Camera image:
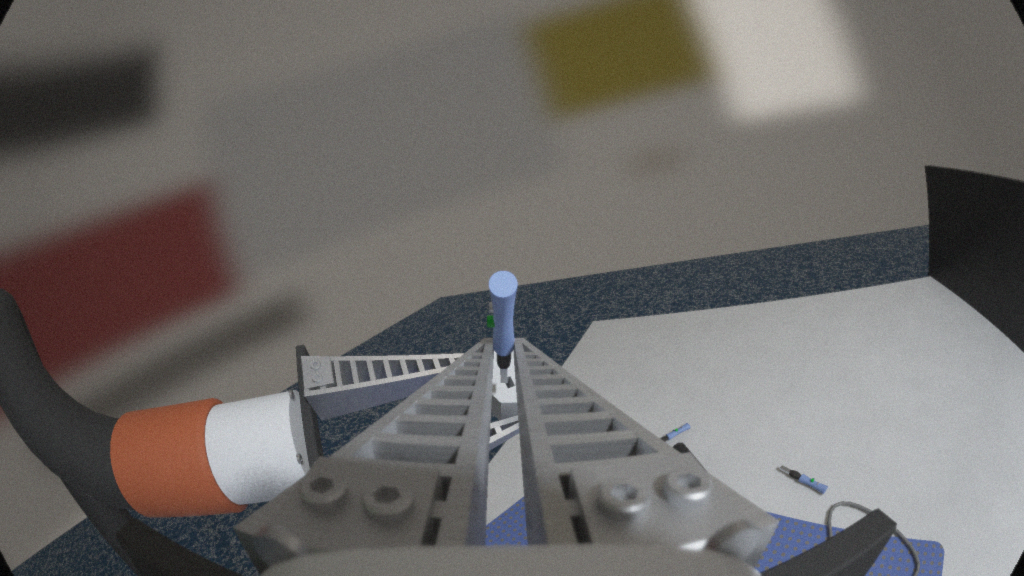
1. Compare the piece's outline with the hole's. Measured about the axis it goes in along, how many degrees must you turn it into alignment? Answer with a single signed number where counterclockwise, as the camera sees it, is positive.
+22 degrees
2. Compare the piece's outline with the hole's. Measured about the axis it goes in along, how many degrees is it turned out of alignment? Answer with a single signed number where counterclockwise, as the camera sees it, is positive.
-22 degrees
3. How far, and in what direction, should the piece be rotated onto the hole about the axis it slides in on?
22 degrees counterclockwise
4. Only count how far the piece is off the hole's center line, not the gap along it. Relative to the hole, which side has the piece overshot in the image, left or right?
Left
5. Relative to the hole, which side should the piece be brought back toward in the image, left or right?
Right
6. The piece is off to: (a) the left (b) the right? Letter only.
a
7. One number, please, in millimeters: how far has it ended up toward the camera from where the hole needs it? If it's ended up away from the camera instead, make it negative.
+5 mm
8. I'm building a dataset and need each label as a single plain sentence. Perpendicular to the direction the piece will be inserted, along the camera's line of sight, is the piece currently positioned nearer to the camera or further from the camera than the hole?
It is positioned nearer to the camera.
